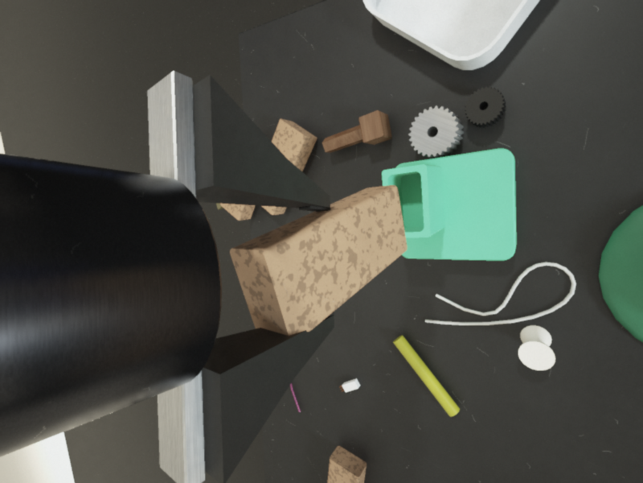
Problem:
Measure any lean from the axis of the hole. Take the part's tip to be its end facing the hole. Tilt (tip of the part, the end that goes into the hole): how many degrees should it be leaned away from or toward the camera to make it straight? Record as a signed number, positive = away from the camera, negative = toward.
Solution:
10.8°

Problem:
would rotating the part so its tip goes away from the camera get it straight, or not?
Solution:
yes

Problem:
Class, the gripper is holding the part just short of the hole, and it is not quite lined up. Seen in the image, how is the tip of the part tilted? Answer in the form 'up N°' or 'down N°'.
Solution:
up 9.3°

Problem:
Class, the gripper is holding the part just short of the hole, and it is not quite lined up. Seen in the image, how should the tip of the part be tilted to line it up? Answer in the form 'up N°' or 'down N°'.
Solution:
down 9.3°

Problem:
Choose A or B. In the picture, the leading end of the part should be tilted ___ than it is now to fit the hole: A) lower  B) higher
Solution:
A

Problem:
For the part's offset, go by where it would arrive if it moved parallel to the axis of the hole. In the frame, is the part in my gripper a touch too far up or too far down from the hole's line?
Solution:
down

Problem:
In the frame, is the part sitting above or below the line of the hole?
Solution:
Below

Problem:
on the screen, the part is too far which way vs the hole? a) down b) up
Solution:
a
